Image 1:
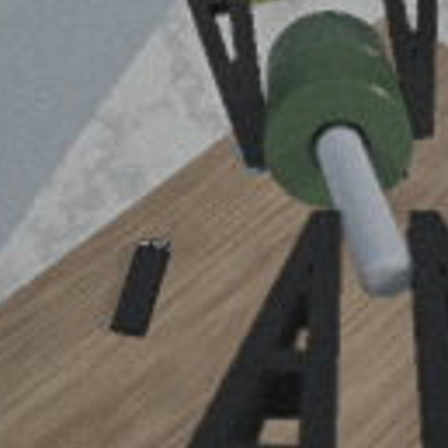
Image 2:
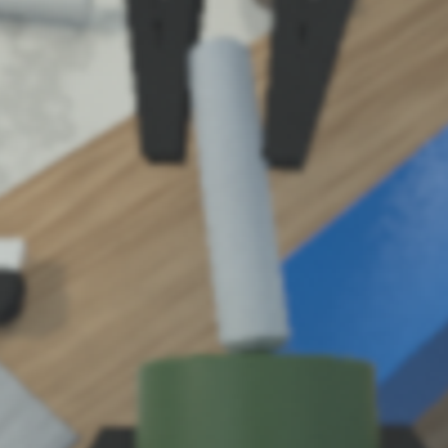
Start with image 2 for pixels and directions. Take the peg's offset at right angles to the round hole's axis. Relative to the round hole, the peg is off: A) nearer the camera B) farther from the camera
A
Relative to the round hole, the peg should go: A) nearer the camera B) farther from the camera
B
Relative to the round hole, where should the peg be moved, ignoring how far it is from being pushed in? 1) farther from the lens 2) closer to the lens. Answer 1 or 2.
1
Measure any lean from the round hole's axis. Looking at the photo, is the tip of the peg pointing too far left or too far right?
It's pointing too far right.
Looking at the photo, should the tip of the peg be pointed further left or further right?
It should be pointed further left.
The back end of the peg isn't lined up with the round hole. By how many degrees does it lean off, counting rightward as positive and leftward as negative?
-7°
